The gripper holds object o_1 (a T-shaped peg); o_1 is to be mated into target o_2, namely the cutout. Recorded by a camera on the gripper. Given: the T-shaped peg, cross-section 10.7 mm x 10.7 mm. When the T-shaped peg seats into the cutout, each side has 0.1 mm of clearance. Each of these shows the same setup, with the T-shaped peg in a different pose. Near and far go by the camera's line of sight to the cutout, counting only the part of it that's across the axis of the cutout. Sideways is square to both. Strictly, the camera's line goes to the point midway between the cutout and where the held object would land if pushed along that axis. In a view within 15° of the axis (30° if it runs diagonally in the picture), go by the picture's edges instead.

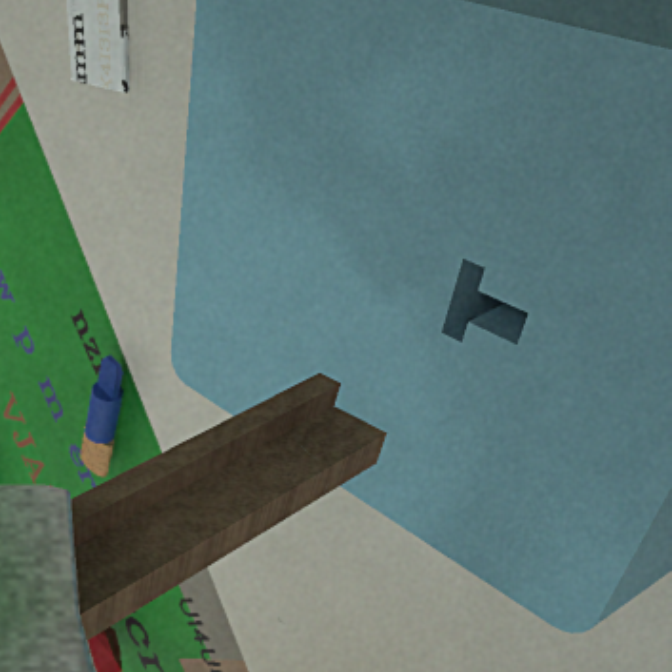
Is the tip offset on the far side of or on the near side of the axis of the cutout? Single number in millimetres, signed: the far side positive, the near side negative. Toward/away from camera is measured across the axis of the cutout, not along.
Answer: +2

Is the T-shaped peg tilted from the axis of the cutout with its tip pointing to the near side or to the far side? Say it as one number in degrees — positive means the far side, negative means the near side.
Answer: +8.4
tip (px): (347, 427)
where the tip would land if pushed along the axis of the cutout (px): (493, 350)
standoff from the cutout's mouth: 28 mm

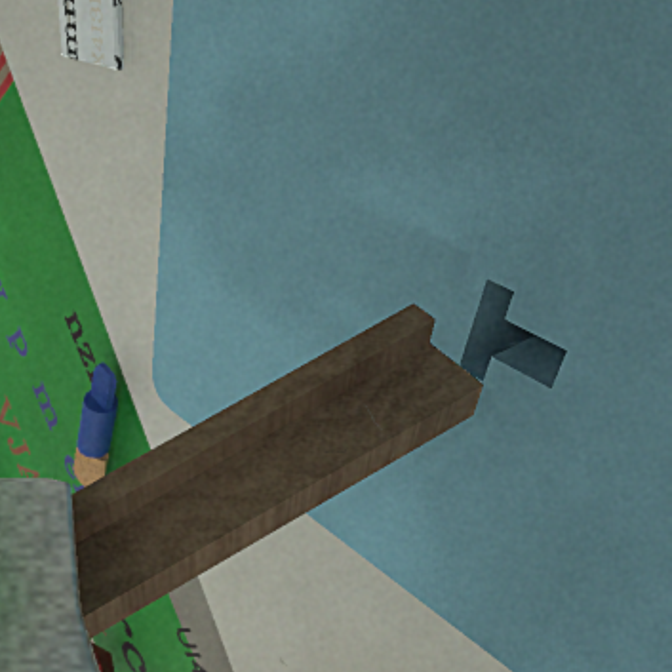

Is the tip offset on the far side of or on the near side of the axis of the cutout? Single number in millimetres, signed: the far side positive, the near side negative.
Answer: +1

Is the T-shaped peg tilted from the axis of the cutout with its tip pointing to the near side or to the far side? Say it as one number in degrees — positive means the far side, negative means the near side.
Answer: -11.4
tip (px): (445, 367)
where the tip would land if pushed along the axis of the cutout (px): (501, 340)
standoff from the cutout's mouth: 8 mm

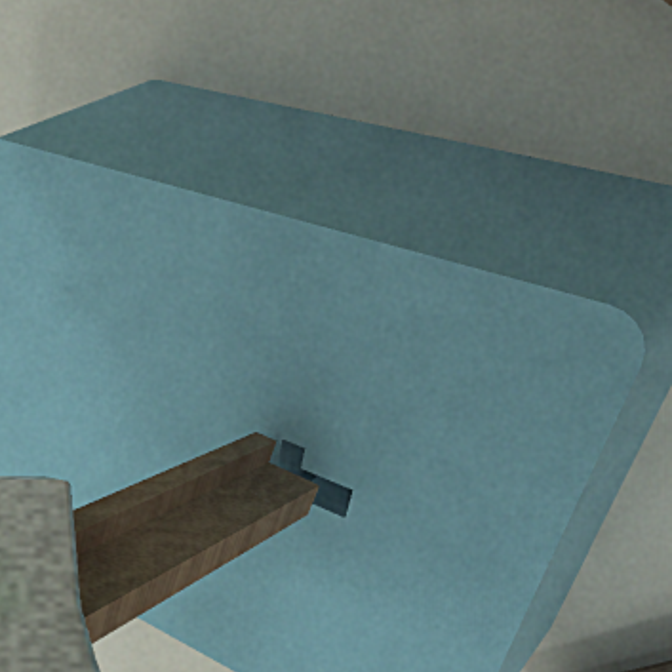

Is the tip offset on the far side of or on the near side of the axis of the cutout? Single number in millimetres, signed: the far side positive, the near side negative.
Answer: +2

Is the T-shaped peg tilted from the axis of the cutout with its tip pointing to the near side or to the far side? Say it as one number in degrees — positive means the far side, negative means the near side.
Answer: +12.3
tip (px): (280, 482)
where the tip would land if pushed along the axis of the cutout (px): (285, 478)
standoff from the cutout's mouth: 1 mm
